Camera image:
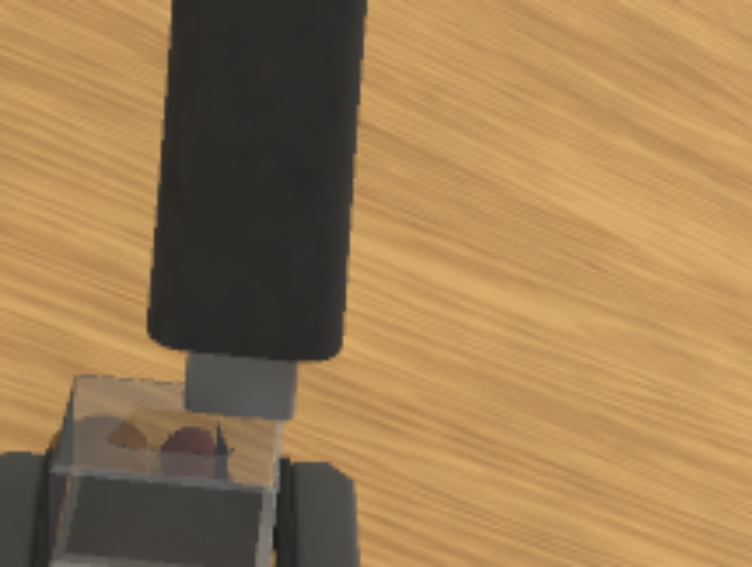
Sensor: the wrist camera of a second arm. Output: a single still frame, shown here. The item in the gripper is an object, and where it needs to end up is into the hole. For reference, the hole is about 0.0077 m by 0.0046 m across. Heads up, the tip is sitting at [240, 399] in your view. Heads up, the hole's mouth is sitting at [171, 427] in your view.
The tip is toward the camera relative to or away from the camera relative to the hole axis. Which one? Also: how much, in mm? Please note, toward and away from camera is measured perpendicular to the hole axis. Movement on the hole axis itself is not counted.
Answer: away, 2.0 mm

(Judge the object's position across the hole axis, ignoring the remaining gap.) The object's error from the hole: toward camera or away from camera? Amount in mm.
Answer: Away from camera, 2.0 mm.
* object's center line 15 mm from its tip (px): [256, 195]
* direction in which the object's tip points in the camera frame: [-0.05, 0.83, 0.56]
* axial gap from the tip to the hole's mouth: 1.0 mm
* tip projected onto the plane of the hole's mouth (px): [239, 413]
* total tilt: 0°
